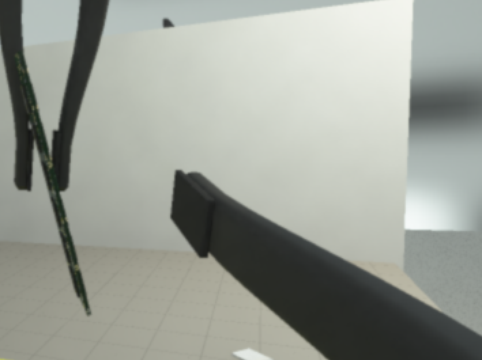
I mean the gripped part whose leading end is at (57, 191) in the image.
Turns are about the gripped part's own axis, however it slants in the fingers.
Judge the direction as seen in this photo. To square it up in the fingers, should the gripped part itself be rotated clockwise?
yes

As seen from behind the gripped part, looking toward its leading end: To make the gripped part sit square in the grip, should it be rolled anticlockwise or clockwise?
anticlockwise
